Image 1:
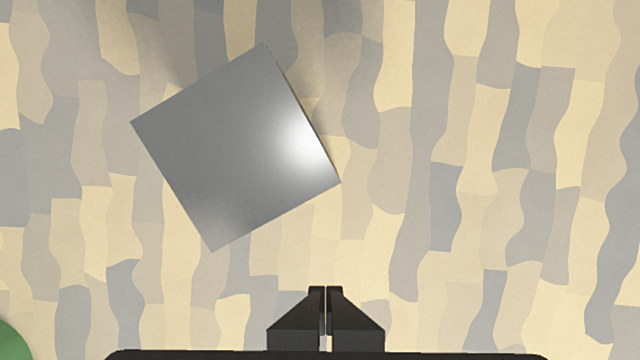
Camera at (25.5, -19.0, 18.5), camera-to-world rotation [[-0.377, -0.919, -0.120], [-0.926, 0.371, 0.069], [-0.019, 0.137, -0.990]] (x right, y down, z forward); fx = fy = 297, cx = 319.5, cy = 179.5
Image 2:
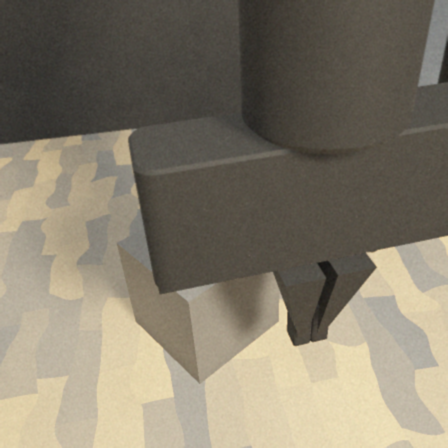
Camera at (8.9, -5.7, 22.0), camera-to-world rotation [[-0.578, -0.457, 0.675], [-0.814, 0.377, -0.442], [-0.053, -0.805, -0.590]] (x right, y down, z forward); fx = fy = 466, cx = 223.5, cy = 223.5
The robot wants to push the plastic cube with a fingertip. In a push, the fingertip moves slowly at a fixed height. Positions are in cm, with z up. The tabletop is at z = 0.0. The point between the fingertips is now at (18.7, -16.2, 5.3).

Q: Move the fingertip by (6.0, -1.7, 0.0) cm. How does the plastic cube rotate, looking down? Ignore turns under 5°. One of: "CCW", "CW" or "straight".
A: CCW

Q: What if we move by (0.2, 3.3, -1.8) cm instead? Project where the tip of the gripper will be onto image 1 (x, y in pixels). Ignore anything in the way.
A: (267, 295)
